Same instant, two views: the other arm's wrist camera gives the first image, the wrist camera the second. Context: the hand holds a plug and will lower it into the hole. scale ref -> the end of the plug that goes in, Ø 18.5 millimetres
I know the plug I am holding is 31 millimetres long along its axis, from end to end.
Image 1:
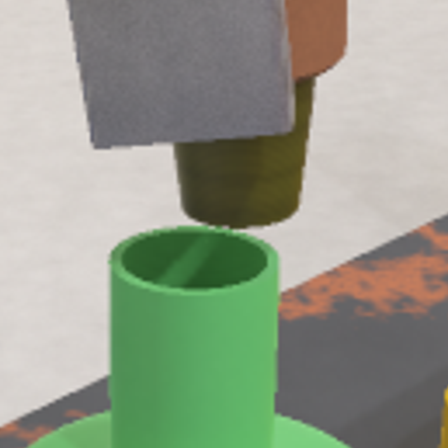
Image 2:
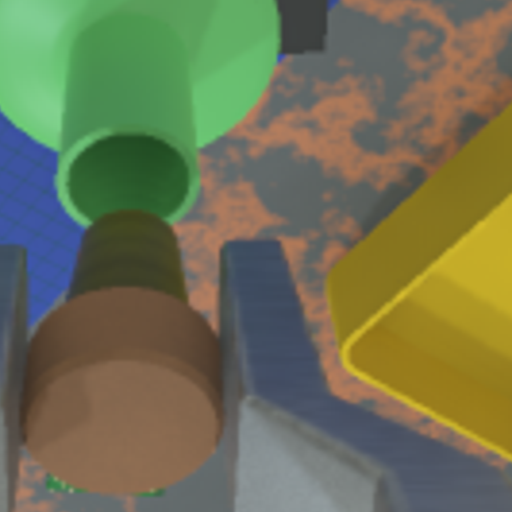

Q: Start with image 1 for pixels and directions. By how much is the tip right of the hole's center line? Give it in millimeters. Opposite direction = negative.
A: +6
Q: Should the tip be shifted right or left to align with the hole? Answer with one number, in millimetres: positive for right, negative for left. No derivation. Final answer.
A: -6
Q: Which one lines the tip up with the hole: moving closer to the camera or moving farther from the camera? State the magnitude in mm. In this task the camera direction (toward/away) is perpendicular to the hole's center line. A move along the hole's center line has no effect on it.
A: 0 mm
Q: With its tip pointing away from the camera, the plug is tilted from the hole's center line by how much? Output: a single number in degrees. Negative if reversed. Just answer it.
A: +2
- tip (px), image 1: (240, 204)
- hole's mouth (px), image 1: (194, 258)
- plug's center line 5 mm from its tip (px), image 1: (240, 168)
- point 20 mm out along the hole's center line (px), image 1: (196, 113)
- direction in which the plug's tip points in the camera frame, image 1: [0.04, 0.90, 0.44]
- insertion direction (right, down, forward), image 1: [0.01, 0.91, 0.41]
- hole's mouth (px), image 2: (128, 182)
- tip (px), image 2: (129, 248)
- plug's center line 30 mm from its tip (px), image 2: (122, 421)
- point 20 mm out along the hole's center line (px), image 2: (128, 281)
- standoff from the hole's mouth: 8 mm
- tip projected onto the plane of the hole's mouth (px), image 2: (129, 211)
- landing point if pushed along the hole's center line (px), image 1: (238, 260)
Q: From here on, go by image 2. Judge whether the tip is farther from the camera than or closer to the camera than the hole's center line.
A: farther
